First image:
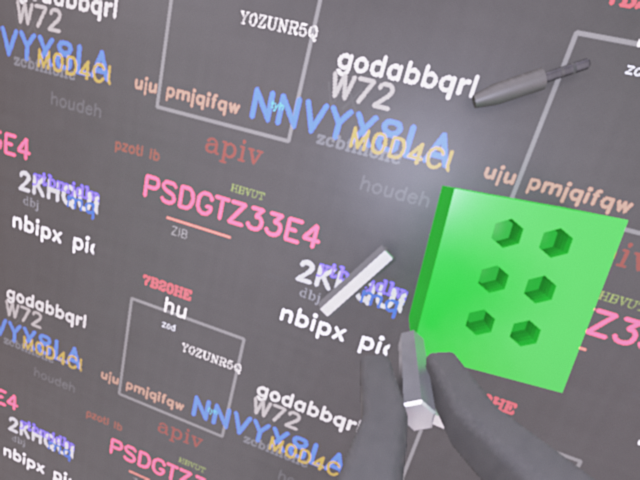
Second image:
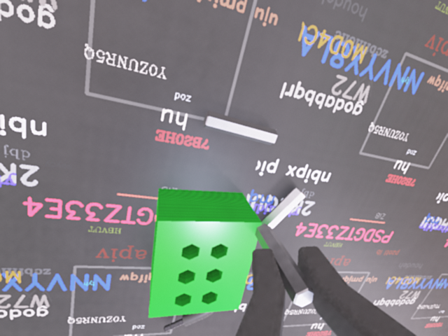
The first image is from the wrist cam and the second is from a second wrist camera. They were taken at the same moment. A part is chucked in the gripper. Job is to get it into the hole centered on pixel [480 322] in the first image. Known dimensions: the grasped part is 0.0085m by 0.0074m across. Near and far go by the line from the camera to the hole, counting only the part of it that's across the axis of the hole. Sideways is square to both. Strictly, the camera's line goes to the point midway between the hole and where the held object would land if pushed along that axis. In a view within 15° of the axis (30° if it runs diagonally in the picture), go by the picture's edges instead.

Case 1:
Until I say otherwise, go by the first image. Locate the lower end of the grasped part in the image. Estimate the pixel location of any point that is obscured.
x=410, y=340
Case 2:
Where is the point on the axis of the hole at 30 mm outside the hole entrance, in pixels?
x=509, y=374
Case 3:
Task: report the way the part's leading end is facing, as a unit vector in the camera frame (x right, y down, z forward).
[0.21, -0.19, 0.96]
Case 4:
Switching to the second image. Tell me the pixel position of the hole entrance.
x=219, y=251
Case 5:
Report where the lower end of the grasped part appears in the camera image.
x=262, y=230
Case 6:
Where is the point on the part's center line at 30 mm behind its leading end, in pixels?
x=293, y=280
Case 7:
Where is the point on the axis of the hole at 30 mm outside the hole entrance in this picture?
x=237, y=308
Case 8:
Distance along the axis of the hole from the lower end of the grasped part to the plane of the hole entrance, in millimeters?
0 mm
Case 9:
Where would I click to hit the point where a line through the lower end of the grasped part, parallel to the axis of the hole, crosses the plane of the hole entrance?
x=262, y=230
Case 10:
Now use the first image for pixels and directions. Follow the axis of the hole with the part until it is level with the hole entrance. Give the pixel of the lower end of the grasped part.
x=410, y=340
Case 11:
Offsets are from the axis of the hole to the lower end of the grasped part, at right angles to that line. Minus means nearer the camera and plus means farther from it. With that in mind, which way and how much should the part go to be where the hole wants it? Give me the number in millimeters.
-1 mm
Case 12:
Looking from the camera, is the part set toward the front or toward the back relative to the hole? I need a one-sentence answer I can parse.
It is set toward the back.
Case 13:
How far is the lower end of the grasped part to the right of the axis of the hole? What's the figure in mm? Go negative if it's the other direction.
-23
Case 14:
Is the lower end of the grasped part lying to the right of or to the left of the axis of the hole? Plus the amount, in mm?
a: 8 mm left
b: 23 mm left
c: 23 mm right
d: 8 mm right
b
